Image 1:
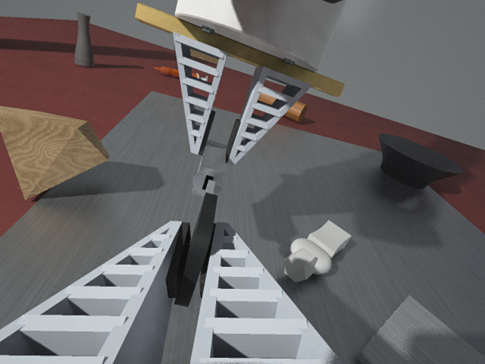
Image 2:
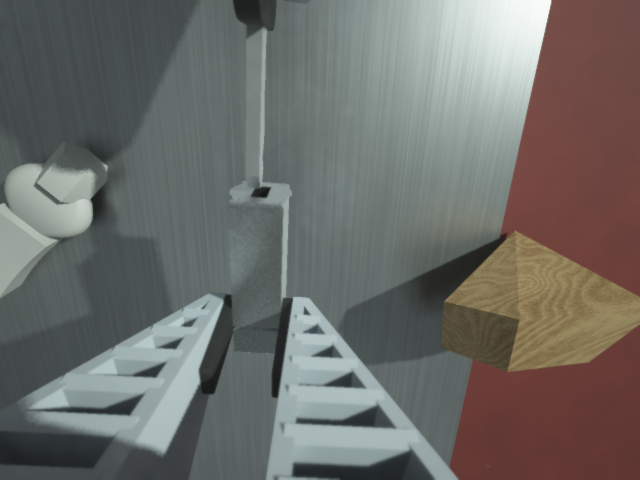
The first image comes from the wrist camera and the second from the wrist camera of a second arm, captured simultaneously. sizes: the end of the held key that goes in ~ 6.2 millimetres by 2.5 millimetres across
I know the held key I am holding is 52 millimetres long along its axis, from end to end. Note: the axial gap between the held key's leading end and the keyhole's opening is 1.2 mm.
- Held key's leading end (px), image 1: [210, 184]
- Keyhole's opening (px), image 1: [207, 183]
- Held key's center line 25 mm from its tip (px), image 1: [203, 217]
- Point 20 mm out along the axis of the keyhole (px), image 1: [203, 208]
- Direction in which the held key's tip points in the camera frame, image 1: [-0.01, -0.42, 0.91]
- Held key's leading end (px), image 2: [254, 186]
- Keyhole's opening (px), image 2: [261, 192]
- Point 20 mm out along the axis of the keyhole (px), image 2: [260, 81]
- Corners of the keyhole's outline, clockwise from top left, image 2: [255, 186], [271, 187], [266, 198], [250, 197]
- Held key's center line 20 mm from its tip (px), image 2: [256, 73]
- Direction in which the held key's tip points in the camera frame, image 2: [-0.10, 0.89, 0.44]
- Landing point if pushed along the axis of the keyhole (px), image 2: [254, 192]
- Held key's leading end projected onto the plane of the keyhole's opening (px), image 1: [211, 183]
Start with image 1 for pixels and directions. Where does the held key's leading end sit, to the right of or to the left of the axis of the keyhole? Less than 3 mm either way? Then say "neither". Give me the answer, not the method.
neither
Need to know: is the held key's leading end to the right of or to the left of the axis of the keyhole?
Right
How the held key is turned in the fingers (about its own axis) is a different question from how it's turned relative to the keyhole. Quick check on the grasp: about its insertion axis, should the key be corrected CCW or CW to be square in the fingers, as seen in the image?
CCW
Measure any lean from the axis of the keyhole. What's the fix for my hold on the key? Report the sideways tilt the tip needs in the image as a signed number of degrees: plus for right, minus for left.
-2°
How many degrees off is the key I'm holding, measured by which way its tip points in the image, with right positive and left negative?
2°
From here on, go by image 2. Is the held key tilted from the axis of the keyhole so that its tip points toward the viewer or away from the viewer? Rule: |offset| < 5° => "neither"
neither
